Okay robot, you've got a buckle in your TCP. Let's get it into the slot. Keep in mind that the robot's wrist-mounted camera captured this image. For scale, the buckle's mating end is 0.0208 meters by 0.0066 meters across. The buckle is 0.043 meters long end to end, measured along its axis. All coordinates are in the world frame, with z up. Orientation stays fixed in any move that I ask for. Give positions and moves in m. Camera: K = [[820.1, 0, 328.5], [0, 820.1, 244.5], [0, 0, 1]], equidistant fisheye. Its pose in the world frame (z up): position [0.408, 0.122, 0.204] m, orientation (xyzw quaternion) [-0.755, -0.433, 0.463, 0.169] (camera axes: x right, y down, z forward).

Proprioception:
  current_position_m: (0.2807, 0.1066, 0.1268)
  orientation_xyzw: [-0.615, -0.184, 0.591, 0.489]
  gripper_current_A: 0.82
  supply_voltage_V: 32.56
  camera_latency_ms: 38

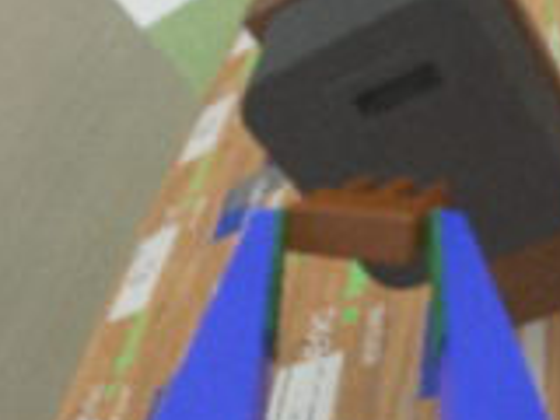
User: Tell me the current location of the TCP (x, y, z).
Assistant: (0.2807, 0.1066, 0.1268)
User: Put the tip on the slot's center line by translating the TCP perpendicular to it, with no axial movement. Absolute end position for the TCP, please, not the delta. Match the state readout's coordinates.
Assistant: (0.2831, 0.1127, 0.1434)
